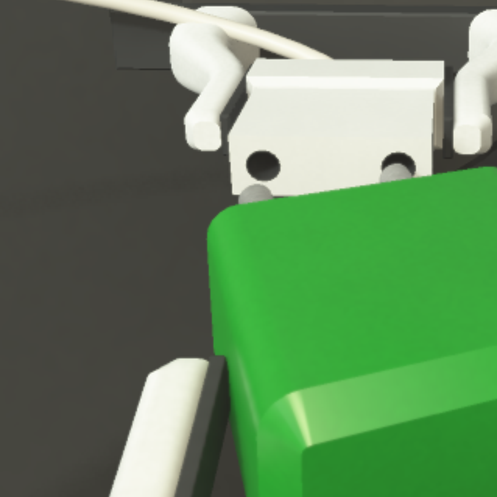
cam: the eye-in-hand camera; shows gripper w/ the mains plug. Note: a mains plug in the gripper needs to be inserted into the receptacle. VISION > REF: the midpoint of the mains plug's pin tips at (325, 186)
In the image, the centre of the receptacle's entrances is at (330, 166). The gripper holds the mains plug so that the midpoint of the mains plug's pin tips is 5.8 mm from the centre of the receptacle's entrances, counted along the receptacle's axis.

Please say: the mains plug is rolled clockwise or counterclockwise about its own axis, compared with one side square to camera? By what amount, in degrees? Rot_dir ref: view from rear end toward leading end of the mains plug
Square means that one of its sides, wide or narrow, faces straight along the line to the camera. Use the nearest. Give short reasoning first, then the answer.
Across its leading end, its midline runs from (238, 199) to (407, 174)
Square to the camera, that would run from (247, 228) to (401, 145)
So it's rolled about 23° clockwise
Answer: clockwise, 23°
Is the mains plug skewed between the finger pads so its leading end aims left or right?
left
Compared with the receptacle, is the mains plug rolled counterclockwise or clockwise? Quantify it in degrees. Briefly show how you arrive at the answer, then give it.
Across its leading end, its midline runs from (238, 199) to (407, 174)
Matched to the receptacle, that would run from (238, 201) to (407, 172)
So it's rolled about 1° clockwise
Answer: clockwise, 1°
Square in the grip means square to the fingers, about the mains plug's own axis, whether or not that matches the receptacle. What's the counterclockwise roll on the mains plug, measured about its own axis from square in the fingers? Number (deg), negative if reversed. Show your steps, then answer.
Across its leading end, its midline runs from (238, 199) to (407, 174)
Square in the fingers, that would run from (238, 199) to (407, 173)
So it's rolled about 0°
Answer: 0
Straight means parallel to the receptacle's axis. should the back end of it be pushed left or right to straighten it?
left
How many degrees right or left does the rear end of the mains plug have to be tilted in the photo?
21° left.
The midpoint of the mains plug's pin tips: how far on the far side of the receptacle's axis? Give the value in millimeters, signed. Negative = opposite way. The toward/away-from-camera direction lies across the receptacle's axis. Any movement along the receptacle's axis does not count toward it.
-0.1
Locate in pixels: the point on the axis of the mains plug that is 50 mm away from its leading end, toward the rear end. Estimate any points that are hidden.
(469, 461)
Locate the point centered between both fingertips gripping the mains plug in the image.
(430, 381)
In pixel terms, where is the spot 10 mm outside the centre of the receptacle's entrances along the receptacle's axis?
(320, 202)
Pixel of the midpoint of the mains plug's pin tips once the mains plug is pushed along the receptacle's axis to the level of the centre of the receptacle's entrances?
(331, 166)
